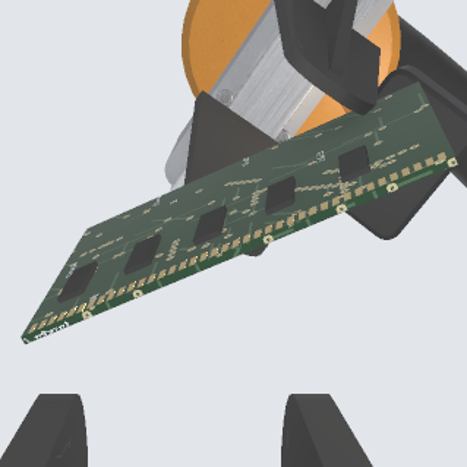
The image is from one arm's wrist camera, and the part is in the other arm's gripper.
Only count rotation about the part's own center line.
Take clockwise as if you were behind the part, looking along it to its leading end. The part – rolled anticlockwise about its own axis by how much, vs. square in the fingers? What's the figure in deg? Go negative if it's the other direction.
30
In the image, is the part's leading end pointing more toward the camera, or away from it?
toward
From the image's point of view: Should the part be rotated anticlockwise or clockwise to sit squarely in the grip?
anticlockwise
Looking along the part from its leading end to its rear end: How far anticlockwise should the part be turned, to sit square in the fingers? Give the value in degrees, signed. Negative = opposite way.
30
